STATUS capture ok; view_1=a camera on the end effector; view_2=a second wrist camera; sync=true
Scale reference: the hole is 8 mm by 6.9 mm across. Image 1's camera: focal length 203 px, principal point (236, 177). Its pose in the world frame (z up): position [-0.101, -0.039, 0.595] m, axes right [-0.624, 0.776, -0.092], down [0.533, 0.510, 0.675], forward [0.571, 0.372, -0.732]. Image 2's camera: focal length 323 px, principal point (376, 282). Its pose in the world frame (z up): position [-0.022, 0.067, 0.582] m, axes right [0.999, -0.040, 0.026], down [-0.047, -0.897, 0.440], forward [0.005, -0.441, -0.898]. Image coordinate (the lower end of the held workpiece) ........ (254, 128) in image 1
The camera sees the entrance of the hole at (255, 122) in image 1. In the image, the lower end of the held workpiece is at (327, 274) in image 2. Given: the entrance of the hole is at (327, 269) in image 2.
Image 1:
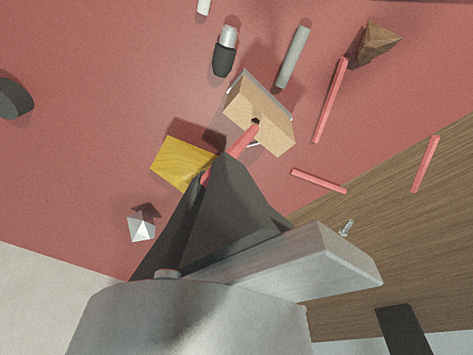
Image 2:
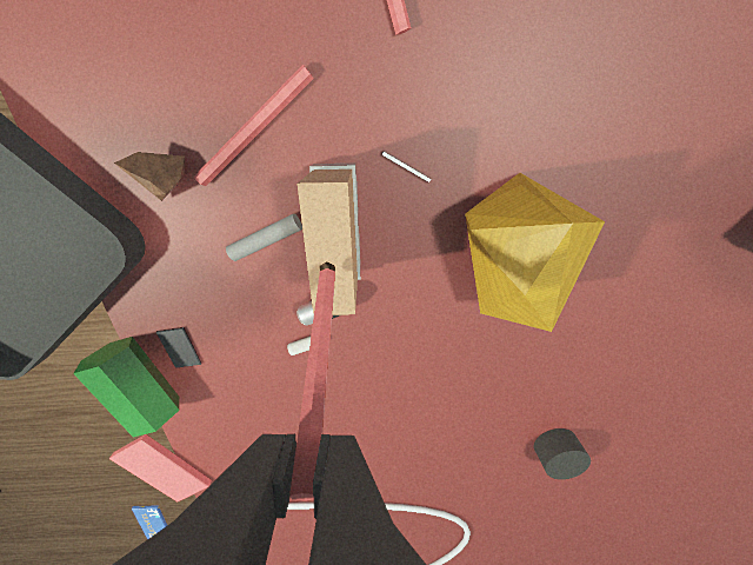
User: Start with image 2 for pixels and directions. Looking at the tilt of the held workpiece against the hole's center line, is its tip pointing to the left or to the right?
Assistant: Left
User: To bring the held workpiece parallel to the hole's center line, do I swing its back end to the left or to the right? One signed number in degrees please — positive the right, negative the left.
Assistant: -6
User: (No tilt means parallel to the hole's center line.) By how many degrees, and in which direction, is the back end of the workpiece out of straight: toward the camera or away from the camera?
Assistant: 17°, away from the camera
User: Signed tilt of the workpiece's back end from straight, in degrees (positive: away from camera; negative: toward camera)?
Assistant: +17°
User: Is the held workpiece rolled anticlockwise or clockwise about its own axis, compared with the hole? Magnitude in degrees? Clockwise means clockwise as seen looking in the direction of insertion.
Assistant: Clockwise, 4°
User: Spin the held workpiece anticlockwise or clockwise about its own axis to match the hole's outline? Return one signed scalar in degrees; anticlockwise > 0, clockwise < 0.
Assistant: 4
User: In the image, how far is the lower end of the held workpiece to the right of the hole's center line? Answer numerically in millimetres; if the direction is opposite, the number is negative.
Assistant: 0.6
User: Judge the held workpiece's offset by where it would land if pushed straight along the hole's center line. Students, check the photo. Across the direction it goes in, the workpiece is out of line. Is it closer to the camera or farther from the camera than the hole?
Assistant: Closer
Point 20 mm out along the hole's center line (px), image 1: (254, 135)
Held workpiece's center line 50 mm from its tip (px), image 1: (232, 154)
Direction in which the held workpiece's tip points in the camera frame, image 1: [0.33, -0.48, 0.81]
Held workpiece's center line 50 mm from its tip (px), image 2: (316, 382)
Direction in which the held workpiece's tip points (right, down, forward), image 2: [-0.04, -0.70, 0.72]
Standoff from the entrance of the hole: 7.6 mm
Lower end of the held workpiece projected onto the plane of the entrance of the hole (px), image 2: (329, 267)
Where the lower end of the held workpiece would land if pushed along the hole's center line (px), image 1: (255, 123)
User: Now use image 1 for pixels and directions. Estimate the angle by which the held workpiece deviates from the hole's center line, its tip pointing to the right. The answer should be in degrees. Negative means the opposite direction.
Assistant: 14
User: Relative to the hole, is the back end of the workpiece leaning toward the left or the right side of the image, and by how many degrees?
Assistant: Toward the left side, 14 degrees
